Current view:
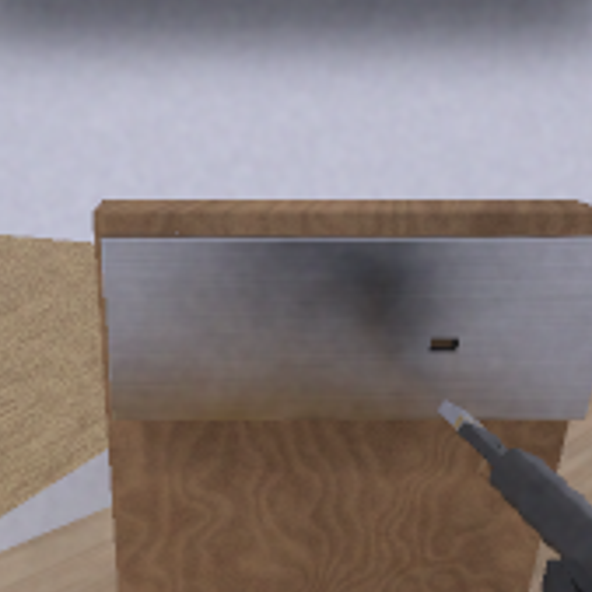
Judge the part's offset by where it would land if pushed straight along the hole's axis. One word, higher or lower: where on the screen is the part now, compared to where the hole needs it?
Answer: lower
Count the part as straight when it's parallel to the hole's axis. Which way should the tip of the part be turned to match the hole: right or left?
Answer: Right
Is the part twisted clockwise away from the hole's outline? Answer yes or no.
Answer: Yes
